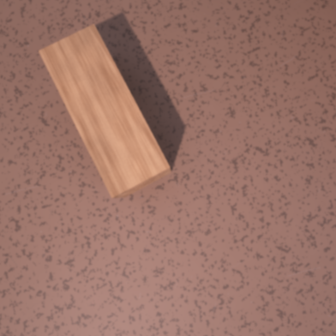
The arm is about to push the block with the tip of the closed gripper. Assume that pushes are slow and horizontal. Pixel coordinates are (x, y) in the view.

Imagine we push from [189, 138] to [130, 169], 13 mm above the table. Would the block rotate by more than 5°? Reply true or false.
true
